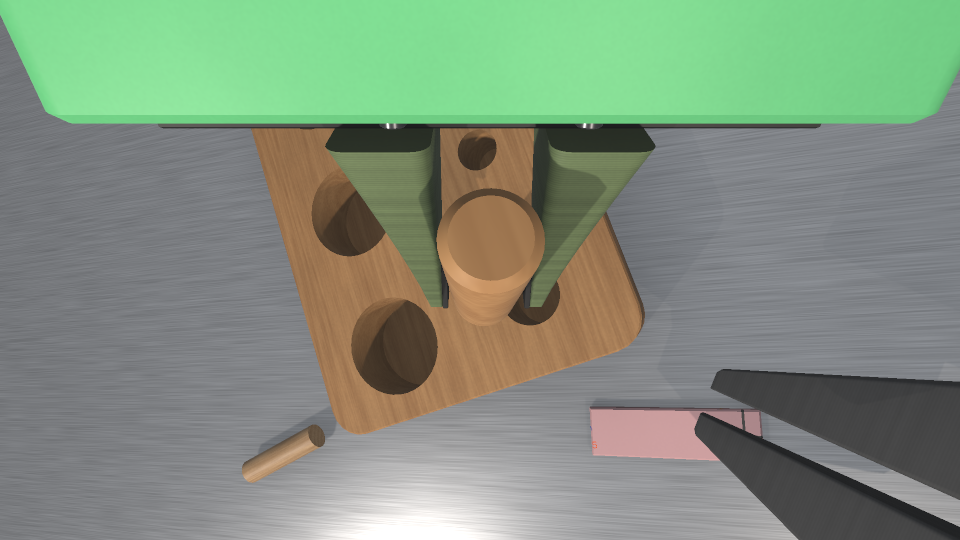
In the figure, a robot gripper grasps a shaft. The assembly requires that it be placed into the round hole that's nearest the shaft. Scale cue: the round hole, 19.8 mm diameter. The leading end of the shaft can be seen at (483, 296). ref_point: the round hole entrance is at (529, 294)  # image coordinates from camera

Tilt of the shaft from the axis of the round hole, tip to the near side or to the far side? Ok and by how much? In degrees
19° to the far side
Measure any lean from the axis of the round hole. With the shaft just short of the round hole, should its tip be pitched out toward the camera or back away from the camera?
Out toward the camera
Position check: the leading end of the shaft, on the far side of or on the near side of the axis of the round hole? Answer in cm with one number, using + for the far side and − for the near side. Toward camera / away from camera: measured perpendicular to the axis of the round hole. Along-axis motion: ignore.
1.4
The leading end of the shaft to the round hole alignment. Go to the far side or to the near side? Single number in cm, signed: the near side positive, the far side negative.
1.4
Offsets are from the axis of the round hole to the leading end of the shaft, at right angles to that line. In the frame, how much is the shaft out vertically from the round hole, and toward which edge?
1 mm, toward the bottom edge
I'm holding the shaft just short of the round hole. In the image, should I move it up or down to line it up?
up
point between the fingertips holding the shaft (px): (486, 300)
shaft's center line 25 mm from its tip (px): (485, 284)
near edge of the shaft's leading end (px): (507, 298)
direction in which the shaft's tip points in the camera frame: [0.00, 0.17, 0.98]
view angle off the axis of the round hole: 13°
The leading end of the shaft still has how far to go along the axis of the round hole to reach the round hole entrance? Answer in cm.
Can't tell exactly when looking along the axis: roughly 0 to 1 cm. A side view would settle it.
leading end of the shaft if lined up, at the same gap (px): (525, 294)
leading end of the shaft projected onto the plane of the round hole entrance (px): (488, 296)
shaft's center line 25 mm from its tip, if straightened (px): (455, 295)
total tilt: 20°
